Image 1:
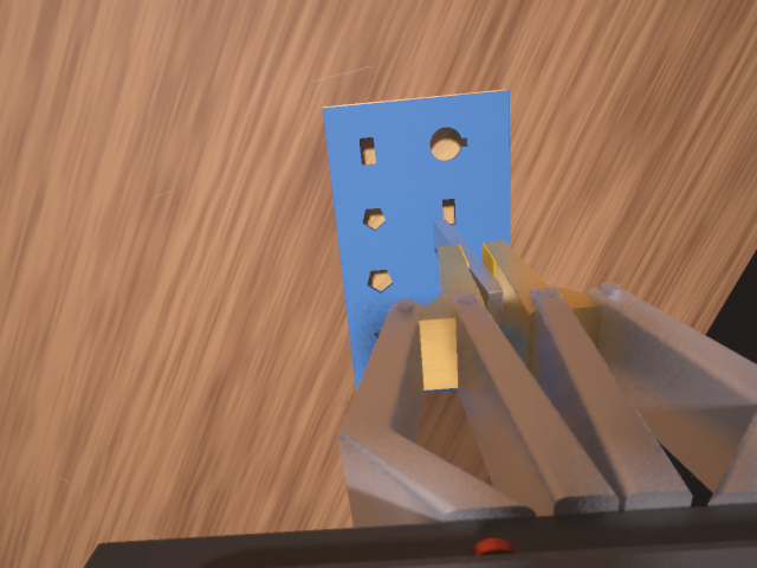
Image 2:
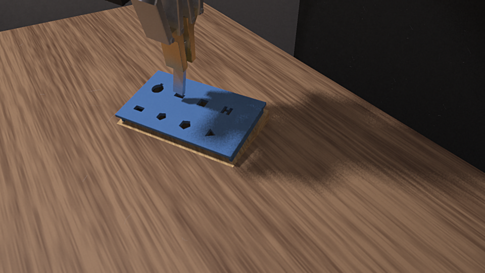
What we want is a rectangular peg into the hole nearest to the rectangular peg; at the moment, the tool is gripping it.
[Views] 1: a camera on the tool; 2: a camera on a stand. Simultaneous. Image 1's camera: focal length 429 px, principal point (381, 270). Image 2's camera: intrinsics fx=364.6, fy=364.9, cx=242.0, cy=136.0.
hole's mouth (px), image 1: (449, 212)
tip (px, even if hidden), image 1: (439, 232)
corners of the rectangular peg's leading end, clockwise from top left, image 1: (434, 221), (444, 219), (444, 243), (434, 244)
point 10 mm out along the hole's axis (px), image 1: (452, 215)
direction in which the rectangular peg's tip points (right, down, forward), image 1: [-0.14, -0.43, 0.89]
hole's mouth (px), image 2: (179, 95)
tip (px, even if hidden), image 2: (179, 92)
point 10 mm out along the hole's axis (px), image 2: (177, 88)
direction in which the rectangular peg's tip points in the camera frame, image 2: [-0.15, 0.68, 0.72]
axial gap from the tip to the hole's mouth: 1.2 cm
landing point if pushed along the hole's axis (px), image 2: (181, 100)
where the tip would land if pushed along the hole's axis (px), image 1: (436, 227)
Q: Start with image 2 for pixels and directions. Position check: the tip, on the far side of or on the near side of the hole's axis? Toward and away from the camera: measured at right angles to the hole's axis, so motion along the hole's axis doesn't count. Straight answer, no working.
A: near side
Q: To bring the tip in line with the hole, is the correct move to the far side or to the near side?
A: far side
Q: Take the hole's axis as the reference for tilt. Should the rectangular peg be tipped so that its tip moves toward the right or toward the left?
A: Its tip should move toward the right.
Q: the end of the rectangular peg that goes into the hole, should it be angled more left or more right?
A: right
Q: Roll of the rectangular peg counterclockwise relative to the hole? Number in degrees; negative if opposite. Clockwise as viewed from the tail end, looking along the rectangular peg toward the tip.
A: 0
